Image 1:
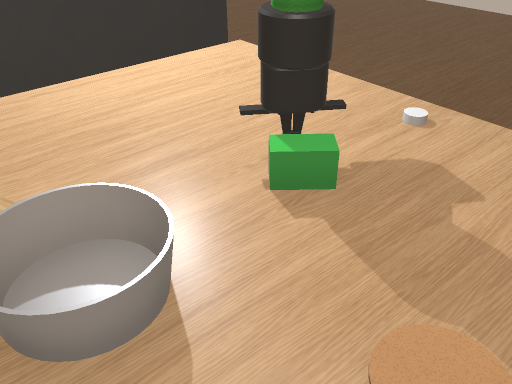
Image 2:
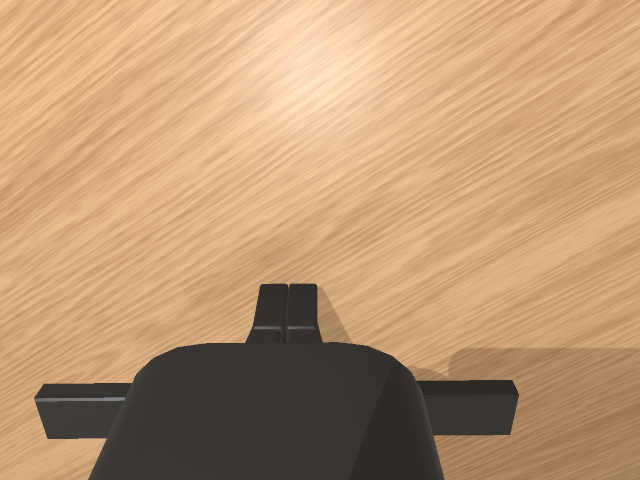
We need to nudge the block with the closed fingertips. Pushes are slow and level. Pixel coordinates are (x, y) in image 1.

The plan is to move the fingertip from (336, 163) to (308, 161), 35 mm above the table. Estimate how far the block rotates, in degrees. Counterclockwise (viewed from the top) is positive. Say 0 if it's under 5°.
0
